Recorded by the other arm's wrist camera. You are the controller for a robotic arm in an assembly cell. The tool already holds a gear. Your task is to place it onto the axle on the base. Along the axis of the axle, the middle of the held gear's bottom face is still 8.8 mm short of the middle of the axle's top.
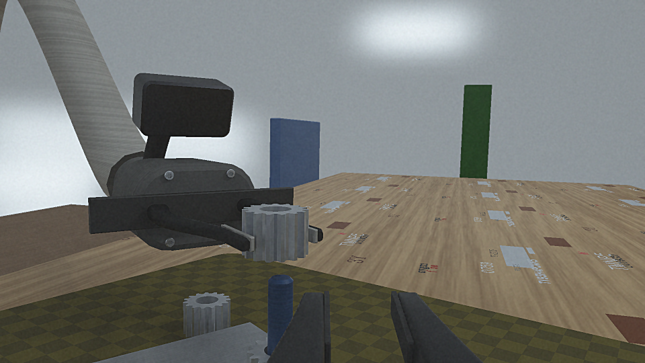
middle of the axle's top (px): (280, 277)
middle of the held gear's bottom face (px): (275, 253)
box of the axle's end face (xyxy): [271, 274, 290, 280]
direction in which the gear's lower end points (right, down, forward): [-0.02, 0.99, 0.11]
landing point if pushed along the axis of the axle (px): (275, 275)

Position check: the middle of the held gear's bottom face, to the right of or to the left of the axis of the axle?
left

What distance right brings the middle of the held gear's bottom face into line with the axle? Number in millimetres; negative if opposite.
2.3

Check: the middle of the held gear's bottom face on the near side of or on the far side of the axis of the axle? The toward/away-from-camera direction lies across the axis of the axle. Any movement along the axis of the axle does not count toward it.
far side

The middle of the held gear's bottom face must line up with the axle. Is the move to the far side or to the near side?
near side

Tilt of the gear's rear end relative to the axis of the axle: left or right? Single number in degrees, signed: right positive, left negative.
-0.3

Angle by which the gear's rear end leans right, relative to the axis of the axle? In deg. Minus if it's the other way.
-0.3

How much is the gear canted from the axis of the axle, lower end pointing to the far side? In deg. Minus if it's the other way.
0.3

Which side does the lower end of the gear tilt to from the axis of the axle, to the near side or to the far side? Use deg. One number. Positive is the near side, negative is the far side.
-0.3
